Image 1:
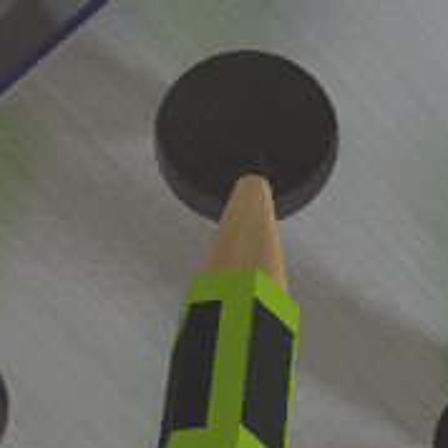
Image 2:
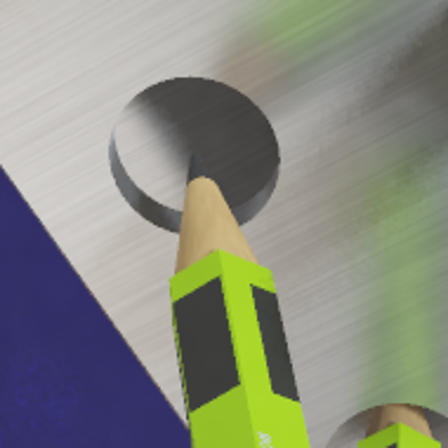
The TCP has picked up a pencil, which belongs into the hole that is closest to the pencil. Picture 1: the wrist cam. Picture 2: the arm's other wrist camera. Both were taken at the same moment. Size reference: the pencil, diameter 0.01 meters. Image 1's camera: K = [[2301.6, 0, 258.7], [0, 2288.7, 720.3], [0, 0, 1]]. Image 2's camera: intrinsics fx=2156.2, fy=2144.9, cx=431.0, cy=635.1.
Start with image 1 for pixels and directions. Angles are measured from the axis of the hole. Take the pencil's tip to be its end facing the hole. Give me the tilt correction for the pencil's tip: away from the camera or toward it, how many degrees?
Away from the camera, 10.1°
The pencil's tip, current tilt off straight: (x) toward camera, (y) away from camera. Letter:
x
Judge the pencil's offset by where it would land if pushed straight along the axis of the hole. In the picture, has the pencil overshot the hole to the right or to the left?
It has overshot to the right.
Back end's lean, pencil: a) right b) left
b
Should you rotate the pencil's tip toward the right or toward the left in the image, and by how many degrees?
Toward the left, 4.8°
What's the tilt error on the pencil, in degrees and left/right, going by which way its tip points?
4.8° right
